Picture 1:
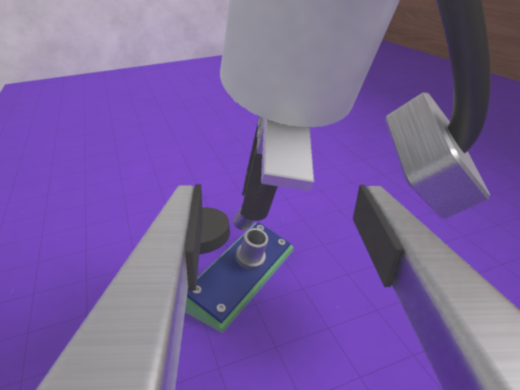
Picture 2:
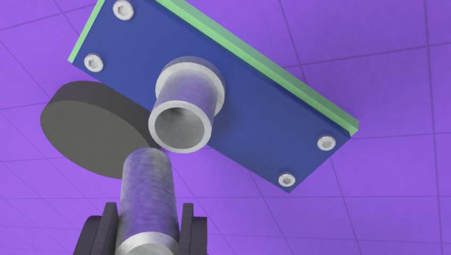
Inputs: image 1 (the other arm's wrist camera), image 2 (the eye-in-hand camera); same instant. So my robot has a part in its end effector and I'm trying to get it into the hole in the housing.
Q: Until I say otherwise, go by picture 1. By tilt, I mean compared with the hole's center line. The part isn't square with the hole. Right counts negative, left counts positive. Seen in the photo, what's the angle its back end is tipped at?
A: -13°
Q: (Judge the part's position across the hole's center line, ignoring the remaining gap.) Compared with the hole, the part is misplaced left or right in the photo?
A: Left
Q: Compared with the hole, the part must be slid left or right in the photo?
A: Right
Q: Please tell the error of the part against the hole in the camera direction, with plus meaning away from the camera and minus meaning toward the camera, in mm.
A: +6.5 mm
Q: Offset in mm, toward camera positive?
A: -6.5 mm
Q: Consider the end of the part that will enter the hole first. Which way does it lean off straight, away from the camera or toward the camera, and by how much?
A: Away from the camera, 12°
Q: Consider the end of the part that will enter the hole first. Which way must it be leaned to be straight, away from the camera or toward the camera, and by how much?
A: Toward the camera, 12°
